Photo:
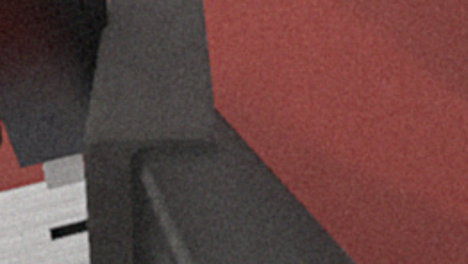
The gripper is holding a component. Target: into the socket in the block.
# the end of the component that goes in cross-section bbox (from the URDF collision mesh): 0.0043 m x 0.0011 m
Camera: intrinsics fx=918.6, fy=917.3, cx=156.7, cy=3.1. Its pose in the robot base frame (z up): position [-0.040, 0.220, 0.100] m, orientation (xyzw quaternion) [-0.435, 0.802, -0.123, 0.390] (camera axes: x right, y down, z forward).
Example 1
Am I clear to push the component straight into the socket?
Yes. It's lined up and straight, so slide it straight in.
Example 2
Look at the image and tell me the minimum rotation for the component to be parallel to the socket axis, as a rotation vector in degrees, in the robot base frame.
[1, 0, 0]
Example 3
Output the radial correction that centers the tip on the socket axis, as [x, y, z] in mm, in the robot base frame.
[0.1, 0.1, 0.1]
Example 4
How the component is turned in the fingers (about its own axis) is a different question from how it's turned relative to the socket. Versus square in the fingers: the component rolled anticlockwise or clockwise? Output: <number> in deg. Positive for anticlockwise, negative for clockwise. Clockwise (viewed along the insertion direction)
16
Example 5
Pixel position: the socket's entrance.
[70, 229]
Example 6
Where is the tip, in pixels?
[65, 181]
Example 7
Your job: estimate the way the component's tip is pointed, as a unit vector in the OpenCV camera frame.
[0.04, 0.75, 0.66]
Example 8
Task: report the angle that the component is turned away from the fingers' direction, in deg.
69
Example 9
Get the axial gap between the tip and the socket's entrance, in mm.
9.1
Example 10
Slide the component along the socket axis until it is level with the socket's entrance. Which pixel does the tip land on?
[72, 229]
